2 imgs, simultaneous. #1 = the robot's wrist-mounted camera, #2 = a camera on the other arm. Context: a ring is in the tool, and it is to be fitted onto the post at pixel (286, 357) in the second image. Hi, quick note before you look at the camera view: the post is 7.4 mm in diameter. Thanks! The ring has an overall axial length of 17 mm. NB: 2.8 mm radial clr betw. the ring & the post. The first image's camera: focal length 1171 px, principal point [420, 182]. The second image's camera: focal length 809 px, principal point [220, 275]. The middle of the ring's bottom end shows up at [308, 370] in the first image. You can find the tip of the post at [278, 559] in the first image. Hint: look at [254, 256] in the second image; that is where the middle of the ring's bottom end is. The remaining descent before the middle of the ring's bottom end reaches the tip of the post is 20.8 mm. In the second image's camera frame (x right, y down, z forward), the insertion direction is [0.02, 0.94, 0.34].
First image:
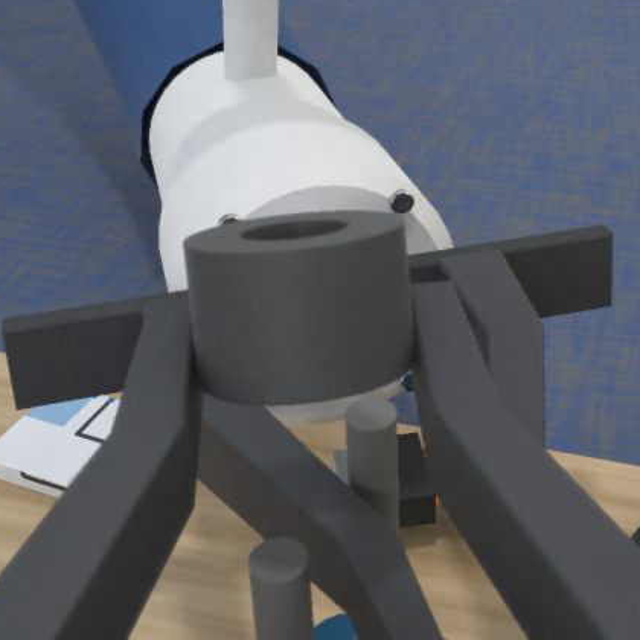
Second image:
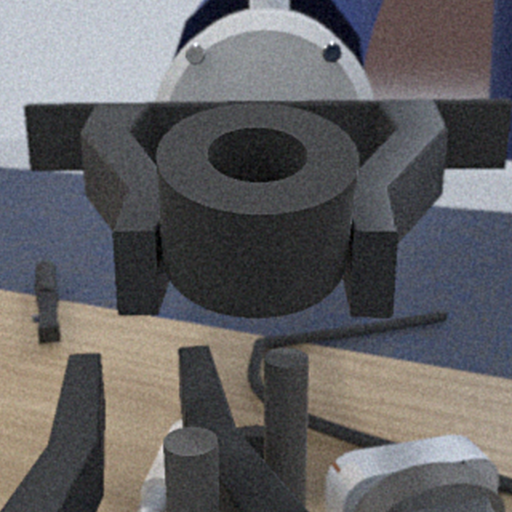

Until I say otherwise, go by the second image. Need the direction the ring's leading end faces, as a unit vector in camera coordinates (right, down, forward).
[0.00, 0.75, 0.66]
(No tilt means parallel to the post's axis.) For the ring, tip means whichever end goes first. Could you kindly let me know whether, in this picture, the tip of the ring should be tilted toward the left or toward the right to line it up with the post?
The tip should be tilted toward the right.
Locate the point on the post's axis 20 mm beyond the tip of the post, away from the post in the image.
[287, 240]
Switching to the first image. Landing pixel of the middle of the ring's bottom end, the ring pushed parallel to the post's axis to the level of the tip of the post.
[316, 499]
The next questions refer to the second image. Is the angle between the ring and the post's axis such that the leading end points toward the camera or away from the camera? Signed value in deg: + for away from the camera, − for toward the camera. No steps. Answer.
21
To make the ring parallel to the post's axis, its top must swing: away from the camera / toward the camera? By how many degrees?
21 degrees away
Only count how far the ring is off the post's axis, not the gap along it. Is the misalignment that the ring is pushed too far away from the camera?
No
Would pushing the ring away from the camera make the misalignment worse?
No
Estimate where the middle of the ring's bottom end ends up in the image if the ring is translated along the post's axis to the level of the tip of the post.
[254, 385]
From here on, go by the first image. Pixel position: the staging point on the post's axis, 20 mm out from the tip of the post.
[267, 431]
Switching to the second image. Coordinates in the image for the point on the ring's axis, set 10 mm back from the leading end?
[255, 199]
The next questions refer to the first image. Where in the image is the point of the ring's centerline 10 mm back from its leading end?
[300, 290]
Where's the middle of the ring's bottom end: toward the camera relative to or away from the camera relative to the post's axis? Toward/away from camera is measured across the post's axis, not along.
away
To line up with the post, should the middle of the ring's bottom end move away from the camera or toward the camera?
toward
